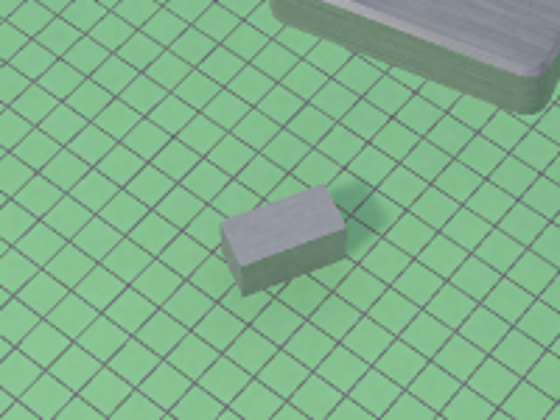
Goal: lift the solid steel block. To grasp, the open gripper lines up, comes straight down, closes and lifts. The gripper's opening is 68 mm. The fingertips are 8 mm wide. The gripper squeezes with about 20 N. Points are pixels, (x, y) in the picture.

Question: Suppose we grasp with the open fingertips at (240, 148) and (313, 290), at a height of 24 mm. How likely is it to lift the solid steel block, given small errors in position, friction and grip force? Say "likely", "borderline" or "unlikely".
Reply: borderline
